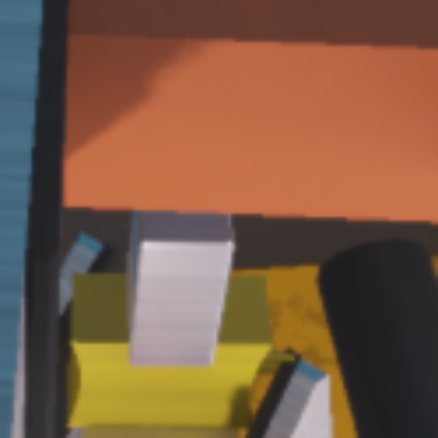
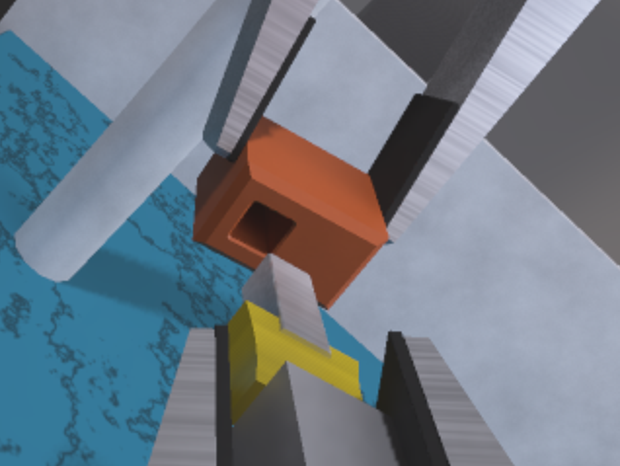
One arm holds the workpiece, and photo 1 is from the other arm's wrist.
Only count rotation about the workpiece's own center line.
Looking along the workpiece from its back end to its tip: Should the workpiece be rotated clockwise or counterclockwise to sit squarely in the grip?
counterclockwise
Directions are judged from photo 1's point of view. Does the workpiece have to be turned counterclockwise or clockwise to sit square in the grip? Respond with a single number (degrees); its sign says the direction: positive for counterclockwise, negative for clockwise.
-30
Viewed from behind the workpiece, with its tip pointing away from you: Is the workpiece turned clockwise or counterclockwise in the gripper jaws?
clockwise
